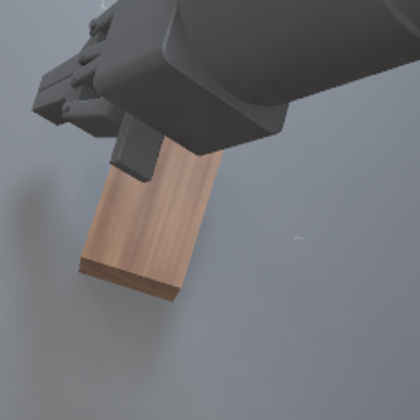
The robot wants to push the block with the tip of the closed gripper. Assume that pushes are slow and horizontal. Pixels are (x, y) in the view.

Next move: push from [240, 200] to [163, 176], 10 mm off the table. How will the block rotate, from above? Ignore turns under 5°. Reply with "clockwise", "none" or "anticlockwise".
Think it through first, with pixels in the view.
In the view, it goes mostly left.
The center of mass is at [150, 210].
The push's line passes above the center of mass.
Pushing left, above the center of mass, turns it counterclockwise.
Answer: anticlockwise
